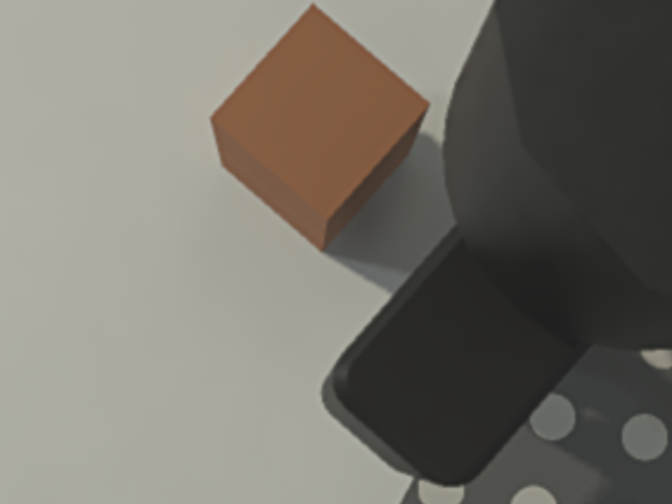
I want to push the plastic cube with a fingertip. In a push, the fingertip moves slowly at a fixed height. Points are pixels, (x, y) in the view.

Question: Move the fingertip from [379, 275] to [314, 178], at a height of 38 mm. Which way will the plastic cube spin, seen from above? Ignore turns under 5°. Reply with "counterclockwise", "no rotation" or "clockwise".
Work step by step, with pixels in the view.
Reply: In the view, it goes mostly up.
The center of mass is at [317, 137]. Projected to the push's height, it's at [319, 117].
The push's line passes left of the center of mass.
Pushing up, left of the center of mass, turns it clockwise.
Answer: clockwise
